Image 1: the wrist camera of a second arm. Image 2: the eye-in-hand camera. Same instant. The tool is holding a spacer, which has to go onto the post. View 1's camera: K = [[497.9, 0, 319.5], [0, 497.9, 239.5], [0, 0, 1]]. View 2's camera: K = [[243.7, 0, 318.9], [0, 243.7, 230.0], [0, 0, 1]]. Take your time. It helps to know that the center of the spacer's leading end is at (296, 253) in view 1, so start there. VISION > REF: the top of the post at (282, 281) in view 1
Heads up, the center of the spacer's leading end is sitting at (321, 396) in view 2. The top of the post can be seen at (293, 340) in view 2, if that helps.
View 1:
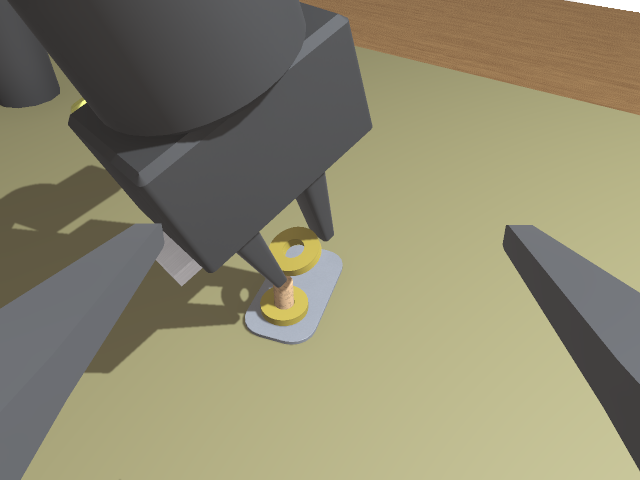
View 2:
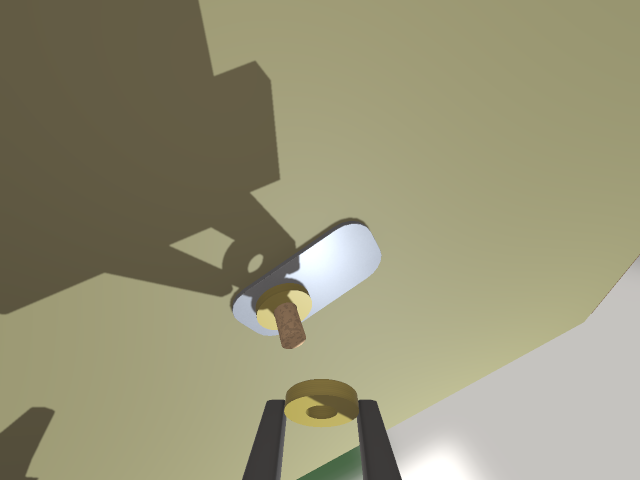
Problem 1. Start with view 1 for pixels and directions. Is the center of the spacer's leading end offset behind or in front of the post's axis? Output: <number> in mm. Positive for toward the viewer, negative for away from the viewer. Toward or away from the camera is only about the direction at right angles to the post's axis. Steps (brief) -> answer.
View 1: leading end at (296, 253), post at (282, 281)
View 2: leading end at (321, 396), post at (293, 340)
Let g be the gap along the axis, d the offset away from view 1's camera, and s the offset to the right in view 1
s ≈ 6.9 mm
In view 1 it looks 11.9 mm out along the axis: 0.71 g + 0.71 d - 0.01 s = 11.9
In view 2 it looks 19.3 mm out along the axis: 0.85 g - 0.39 d + 0.36 s = 19.3
Solving: g = 18.9 mm, d = -2.0 mm
=> 2.0

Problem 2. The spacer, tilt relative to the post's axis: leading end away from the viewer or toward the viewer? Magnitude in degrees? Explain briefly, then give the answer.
Leading end at (296, 253)
10 mm back along its center line: (289, 241)
If it were straight, that would be at (295, 237)
The difference has a component of 2.9 px toward the viewer
At about 1.47 px/mm, that's 2.9 / 1.47 = 2.0 mm
Its back end leans asin(2.0 / 10) = 12° that way, so its leading end points away from the viewer
=> away, 12°

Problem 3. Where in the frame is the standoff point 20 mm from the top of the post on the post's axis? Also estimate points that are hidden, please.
(280, 250)

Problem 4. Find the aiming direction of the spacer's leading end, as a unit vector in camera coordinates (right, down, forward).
[0.25, 0.58, 0.78]

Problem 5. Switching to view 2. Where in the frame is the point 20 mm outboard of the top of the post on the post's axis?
(309, 396)

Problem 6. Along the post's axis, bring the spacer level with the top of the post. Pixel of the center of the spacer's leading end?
(305, 345)

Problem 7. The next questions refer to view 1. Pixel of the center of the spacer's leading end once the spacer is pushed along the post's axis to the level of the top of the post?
(297, 283)

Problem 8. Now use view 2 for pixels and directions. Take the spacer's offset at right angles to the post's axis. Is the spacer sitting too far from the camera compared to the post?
Yes

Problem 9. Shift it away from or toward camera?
Toward
